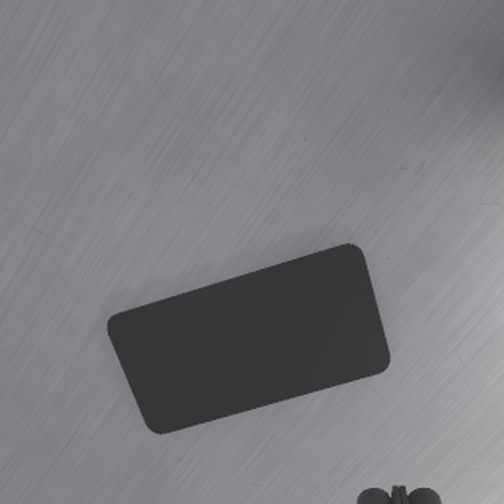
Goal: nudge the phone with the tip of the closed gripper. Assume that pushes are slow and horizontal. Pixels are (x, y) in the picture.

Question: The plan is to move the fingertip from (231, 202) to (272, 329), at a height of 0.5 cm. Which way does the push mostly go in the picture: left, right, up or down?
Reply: down

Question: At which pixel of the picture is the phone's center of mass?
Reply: (251, 343)

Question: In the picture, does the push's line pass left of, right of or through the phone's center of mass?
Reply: Right of it

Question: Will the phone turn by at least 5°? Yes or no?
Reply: Yes
